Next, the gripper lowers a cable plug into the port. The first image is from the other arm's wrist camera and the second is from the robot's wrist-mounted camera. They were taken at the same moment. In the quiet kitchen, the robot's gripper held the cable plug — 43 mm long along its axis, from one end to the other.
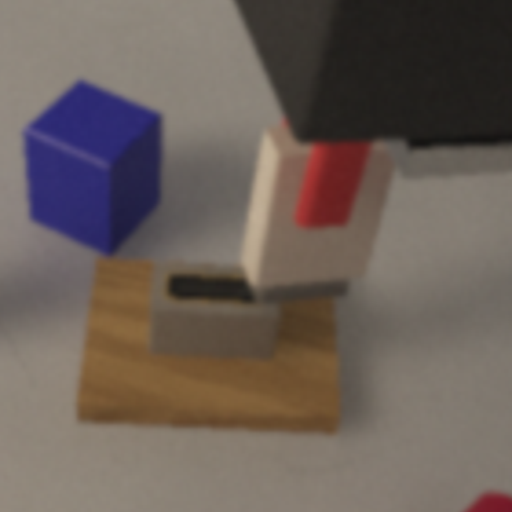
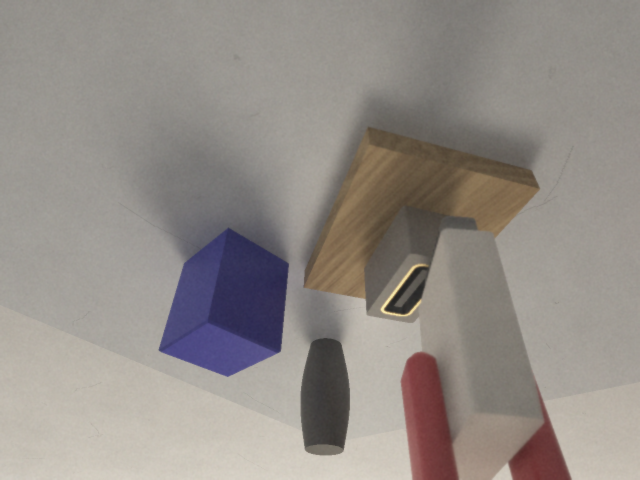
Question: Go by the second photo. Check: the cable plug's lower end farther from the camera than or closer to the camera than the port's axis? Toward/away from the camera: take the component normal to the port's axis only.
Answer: closer
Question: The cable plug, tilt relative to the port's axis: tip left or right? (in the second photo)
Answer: right
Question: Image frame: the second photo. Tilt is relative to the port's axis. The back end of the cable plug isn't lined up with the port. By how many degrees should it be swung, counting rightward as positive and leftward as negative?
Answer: +2°
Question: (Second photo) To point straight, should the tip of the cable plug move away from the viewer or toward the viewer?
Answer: toward
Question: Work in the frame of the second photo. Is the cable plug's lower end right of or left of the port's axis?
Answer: right
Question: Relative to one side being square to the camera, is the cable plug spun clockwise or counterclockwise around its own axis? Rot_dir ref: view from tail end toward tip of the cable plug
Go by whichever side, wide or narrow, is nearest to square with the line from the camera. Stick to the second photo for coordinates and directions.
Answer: clockwise
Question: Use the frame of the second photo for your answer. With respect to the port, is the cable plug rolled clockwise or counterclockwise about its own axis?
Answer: counterclockwise
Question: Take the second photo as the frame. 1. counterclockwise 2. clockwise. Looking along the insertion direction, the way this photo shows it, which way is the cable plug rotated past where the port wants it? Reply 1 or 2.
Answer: 1
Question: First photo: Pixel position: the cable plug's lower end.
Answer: [299, 289]
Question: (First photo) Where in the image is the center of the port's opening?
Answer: [215, 288]
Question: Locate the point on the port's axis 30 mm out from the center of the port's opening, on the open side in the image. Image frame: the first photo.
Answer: [223, 193]
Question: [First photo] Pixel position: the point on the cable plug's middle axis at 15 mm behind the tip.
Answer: [310, 240]
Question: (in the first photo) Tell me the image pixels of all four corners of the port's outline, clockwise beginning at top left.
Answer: [167, 273], [264, 278], [264, 304], [165, 298]
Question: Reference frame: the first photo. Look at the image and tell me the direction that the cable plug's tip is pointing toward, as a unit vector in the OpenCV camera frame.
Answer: [-0.15, 0.76, 0.63]
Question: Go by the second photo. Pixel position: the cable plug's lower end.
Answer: [448, 252]
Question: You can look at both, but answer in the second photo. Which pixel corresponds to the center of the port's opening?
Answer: [411, 292]
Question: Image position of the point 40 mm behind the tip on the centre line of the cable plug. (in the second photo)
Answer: [478, 431]
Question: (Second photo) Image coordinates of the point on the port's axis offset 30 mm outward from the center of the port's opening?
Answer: [427, 408]
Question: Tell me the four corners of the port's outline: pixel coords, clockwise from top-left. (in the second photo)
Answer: [417, 264], [445, 270], [406, 315], [381, 311]
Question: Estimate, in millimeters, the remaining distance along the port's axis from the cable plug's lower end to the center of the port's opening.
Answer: 1.2 mm
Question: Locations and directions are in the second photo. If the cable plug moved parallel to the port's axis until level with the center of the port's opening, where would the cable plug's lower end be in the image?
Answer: [447, 248]
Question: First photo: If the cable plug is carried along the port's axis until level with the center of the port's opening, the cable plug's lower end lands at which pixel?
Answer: [298, 293]
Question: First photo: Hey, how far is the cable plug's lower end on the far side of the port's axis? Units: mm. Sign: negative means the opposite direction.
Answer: 1.5
